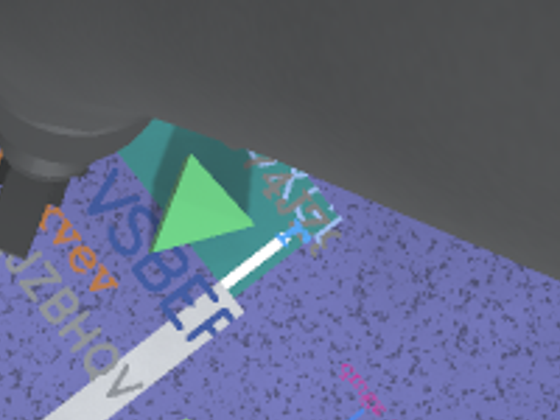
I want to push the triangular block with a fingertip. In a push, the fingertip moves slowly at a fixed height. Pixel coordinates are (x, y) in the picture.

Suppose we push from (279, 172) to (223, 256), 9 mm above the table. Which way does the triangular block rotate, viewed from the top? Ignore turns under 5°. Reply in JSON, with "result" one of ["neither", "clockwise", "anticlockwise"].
{"result": "clockwise"}
